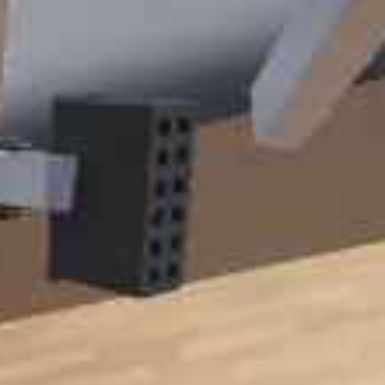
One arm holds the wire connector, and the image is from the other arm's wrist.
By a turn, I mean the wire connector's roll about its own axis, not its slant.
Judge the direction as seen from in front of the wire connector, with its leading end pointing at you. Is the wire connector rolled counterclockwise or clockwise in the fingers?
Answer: Counterclockwise
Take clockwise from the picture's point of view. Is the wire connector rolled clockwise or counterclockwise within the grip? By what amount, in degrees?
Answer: Counterclockwise, 9°
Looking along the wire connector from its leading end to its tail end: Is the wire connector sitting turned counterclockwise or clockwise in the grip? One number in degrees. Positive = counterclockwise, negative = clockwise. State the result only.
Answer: 9
